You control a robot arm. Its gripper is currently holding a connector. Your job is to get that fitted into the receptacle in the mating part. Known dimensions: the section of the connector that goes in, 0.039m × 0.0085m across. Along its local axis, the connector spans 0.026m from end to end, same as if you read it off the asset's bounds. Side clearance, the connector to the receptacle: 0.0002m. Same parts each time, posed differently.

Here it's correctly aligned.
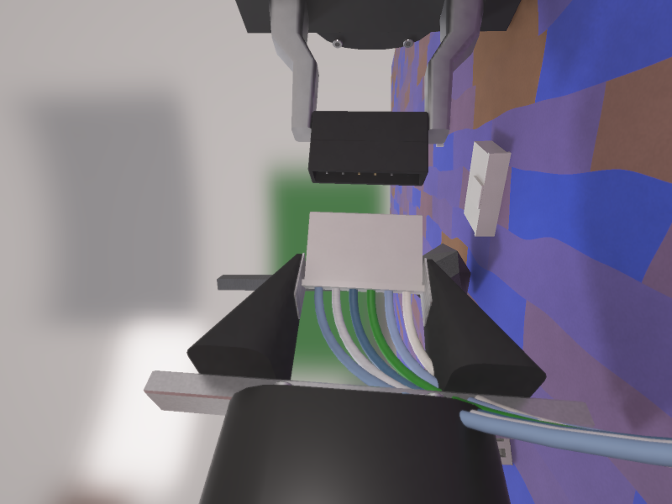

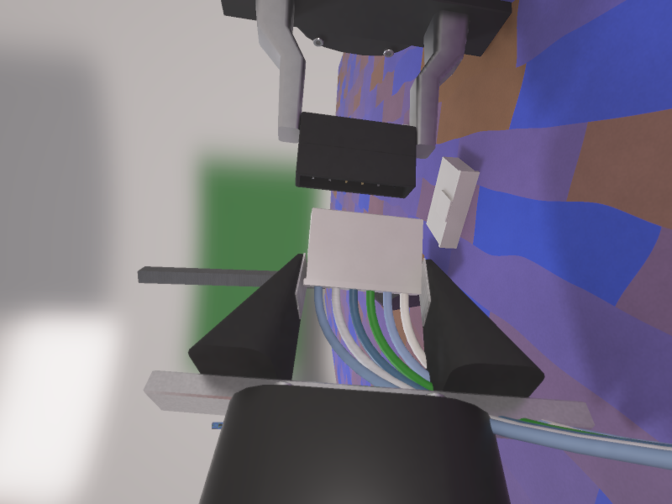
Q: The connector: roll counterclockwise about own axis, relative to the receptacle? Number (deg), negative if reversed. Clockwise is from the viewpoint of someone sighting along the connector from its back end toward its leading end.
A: 0
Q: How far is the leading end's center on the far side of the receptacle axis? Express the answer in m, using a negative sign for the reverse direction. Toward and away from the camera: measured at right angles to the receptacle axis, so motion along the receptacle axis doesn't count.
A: 0.001
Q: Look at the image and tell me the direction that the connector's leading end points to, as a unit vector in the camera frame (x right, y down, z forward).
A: [0.07, -0.98, 0.18]
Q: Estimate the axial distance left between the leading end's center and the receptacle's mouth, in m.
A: 0.011

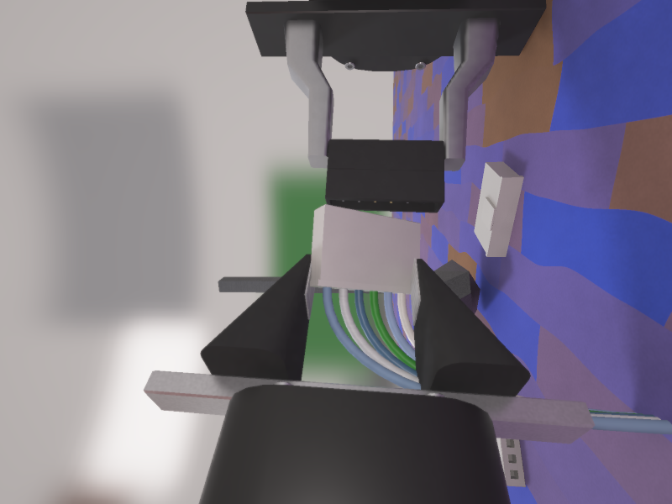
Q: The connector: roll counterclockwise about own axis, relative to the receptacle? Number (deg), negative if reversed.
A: -31
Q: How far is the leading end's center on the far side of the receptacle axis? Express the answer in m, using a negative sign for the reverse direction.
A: -0.005
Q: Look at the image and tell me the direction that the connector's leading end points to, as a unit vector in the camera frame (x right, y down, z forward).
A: [0.06, -0.99, 0.15]
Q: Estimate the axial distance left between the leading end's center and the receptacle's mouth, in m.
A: 0.006

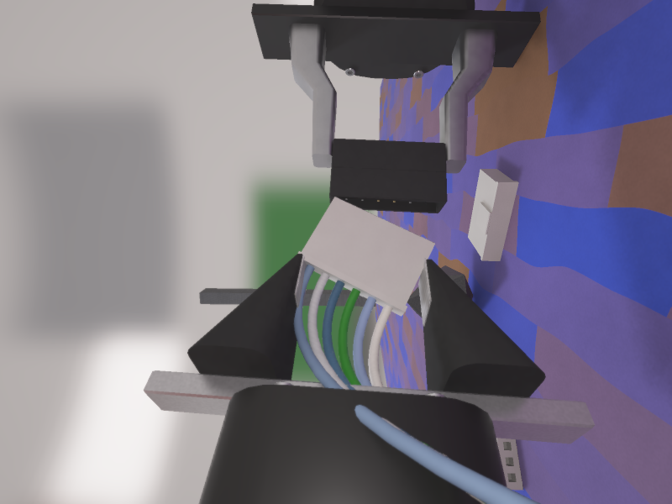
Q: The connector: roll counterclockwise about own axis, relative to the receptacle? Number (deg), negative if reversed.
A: 3
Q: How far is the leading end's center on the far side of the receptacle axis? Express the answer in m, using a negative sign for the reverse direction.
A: -0.003
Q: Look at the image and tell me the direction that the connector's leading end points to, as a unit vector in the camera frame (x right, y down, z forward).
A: [0.48, -0.84, 0.27]
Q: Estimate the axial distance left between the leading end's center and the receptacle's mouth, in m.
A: 0.008
